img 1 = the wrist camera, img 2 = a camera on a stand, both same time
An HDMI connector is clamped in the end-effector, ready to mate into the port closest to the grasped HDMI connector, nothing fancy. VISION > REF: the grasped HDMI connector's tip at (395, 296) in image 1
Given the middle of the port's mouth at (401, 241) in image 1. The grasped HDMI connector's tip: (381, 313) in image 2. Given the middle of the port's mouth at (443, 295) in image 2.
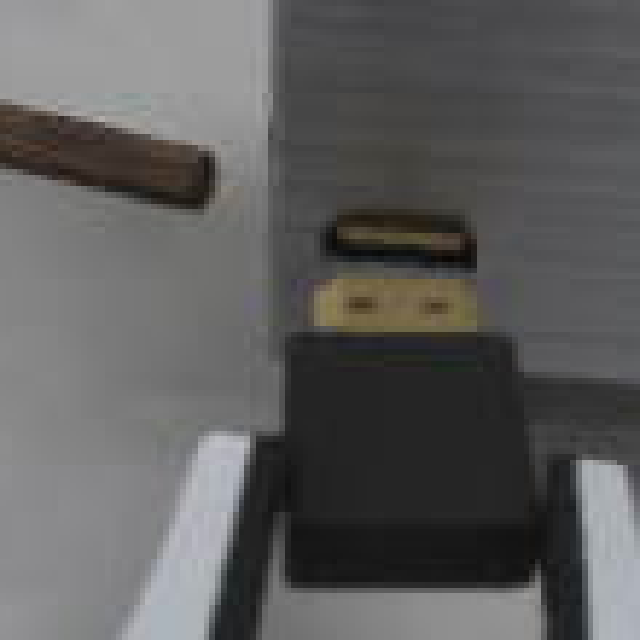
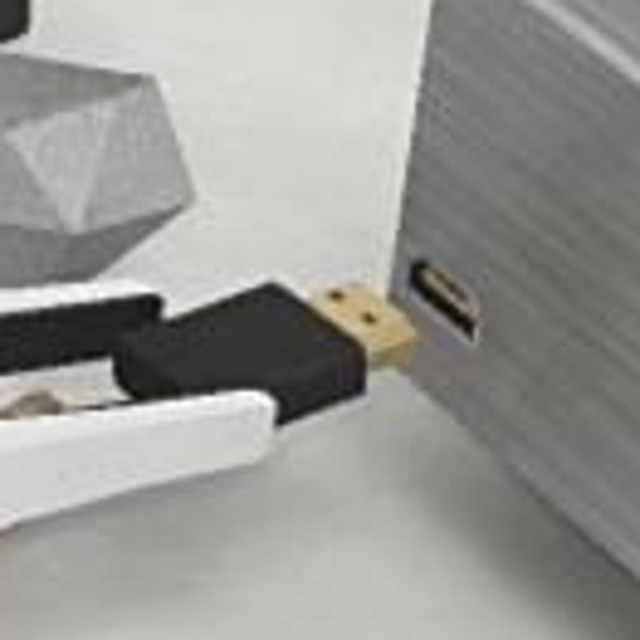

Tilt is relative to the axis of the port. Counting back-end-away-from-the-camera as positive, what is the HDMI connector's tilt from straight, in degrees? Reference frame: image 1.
8 degrees

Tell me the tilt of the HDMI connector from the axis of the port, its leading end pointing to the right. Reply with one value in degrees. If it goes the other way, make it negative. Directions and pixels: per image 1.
-6

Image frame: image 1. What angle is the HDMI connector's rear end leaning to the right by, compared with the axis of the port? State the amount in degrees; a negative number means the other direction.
6

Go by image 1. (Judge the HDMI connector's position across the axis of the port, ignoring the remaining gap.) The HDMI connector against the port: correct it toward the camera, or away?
toward the camera

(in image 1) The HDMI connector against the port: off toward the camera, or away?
away
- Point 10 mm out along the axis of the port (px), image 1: (395, 294)
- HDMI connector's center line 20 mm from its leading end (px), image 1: (406, 450)
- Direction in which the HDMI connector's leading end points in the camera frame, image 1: [-0.10, -0.68, 0.72]
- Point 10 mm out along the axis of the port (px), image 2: (371, 306)
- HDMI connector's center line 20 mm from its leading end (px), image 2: (243, 365)
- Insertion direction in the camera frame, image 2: [0.89, -0.09, 0.45]
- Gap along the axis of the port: 8.4 mm
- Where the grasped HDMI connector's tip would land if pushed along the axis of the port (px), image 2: (441, 303)
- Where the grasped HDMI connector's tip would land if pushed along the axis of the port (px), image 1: (400, 252)
